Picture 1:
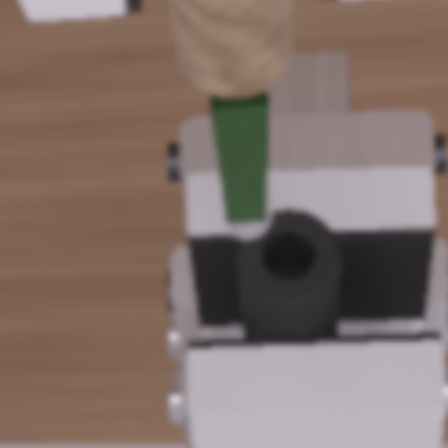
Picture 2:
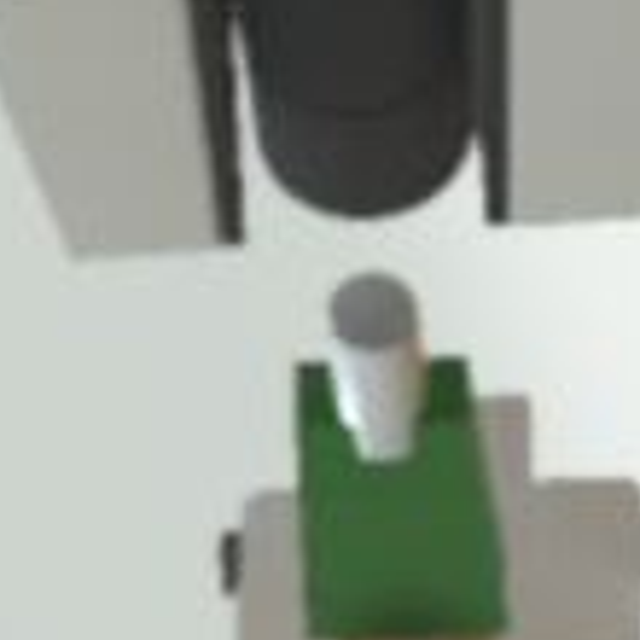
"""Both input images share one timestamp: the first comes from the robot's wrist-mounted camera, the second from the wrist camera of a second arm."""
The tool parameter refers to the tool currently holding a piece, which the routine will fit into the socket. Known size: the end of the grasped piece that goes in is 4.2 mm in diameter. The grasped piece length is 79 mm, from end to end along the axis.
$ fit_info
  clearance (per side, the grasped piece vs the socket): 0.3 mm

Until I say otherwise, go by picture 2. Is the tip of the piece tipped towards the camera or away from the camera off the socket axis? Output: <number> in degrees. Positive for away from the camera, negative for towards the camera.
0

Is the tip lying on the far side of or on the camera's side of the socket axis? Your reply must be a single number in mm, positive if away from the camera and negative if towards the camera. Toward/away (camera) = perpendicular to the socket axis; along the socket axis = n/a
-3.5

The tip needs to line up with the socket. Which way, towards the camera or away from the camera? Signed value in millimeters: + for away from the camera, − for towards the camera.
3.5
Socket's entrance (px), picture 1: (288, 254)
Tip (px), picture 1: (247, 217)
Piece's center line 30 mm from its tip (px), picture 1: (236, 63)
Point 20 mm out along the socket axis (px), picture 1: (285, 164)
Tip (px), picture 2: (371, 311)
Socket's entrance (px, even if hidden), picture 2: (366, 128)
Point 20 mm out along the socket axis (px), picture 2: (390, 336)
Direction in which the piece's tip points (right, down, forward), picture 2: [0.00, -0.51, -0.86]
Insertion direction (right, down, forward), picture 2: [0.00, -0.51, -0.86]
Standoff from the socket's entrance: 10.3 mm
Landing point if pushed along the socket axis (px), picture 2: (358, 201)
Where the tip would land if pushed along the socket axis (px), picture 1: (250, 261)

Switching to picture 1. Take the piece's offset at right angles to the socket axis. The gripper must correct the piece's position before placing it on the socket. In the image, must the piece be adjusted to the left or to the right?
To the right
